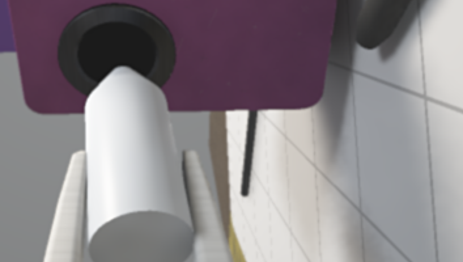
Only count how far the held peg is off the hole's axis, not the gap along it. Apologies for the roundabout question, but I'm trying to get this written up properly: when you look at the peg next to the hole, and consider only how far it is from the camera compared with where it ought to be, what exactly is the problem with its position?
It's too far from the camera
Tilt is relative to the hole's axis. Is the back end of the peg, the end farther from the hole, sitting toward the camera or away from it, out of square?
Away from it
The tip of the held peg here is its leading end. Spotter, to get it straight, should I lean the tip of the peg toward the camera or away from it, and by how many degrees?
Away from the camera, 2°
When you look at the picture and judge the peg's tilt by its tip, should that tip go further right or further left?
The tip should go further right.
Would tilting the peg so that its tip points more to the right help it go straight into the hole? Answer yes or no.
yes
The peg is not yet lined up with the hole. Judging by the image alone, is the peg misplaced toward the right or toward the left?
Toward the right
